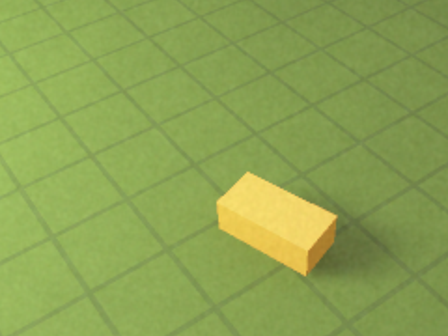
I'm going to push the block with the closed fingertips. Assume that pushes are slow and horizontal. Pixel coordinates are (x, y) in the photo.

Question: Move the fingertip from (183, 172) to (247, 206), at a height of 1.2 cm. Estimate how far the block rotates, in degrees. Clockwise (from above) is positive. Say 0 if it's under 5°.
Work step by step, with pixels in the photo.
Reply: In the photo, it goes mostly right.
The center of mass is at (276, 222).
The push's line passes through the center of mass.
Pushing right, through the center of mass, slides it with almost no turn.
Answer: 0
